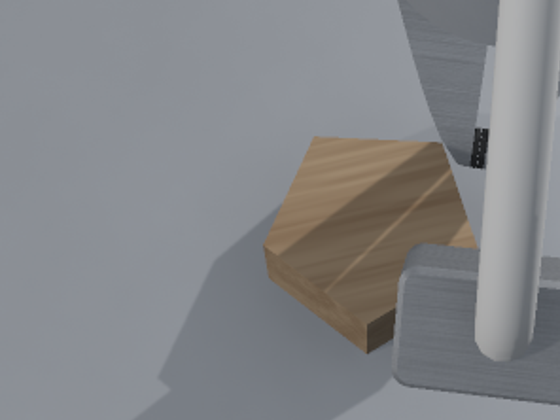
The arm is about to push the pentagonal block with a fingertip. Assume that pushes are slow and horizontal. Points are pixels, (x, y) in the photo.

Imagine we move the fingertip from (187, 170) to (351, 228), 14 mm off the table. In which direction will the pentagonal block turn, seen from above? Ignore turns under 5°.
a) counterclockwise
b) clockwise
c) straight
c

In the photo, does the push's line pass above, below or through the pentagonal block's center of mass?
Through it

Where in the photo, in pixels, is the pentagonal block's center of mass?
(373, 236)

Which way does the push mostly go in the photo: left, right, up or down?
right
